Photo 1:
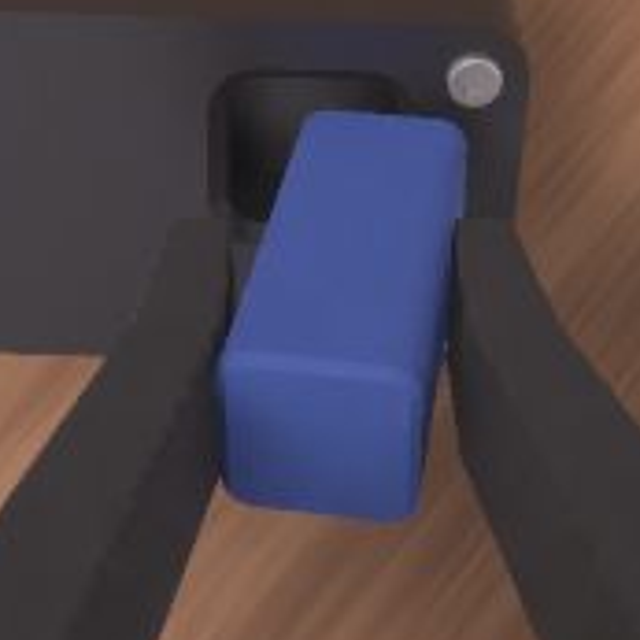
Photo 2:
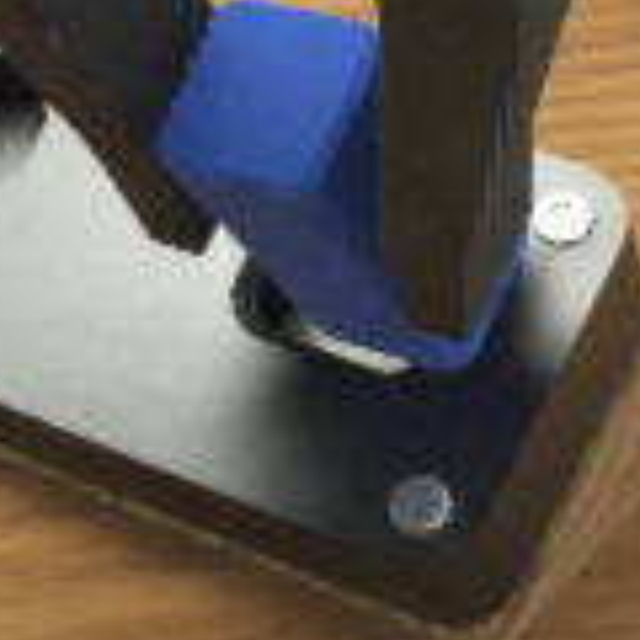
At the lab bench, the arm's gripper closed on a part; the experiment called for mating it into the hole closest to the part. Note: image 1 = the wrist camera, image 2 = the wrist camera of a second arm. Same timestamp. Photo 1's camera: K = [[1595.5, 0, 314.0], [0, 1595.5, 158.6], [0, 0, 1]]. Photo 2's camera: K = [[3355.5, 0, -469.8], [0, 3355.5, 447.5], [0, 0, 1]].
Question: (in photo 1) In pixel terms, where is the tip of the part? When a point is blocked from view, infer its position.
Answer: (383,180)
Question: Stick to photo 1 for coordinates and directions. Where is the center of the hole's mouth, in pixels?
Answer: (310,161)
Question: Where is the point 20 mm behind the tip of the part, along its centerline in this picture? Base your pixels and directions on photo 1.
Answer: (353,302)
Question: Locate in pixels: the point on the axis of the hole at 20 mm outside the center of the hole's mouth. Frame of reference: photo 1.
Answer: (309,276)
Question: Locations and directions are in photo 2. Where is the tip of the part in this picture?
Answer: (425,280)
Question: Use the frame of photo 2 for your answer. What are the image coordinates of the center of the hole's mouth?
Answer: (360,262)
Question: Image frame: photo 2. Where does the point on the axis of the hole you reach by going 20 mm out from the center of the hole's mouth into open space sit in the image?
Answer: (315,176)
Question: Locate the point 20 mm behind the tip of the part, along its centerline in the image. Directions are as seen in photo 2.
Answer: (345,187)
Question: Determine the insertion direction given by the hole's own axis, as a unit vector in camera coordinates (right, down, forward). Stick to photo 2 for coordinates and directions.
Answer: [0.41, 0.33, 0.85]
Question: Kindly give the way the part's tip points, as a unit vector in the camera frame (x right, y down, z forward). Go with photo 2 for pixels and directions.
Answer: [0.54, 0.36, 0.76]
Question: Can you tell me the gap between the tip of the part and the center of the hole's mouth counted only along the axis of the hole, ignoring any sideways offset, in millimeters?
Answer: 2.7
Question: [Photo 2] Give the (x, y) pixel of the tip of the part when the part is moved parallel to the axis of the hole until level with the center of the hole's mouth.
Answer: (430,291)
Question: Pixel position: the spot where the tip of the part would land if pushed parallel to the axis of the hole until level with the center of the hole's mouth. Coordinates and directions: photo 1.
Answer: (382,166)
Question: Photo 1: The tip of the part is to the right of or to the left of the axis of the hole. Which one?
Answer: Right
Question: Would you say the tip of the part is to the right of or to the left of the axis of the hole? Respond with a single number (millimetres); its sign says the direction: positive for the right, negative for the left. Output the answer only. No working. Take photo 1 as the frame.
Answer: 7.1
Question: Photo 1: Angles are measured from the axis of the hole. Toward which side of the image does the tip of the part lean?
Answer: Right
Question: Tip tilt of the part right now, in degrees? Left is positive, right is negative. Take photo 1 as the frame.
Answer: -9.6°
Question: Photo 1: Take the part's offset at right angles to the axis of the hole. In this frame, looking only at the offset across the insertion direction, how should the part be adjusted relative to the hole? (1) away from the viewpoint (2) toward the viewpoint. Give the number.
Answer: 2
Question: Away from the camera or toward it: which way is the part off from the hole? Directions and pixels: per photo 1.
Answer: away
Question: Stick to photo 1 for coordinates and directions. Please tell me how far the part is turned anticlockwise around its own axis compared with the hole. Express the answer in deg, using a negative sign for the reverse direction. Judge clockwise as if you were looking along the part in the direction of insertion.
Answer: 1.7
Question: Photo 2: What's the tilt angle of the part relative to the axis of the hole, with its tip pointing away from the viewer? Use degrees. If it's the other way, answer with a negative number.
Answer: -6.3
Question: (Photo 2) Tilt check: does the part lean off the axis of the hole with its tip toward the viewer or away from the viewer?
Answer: Toward
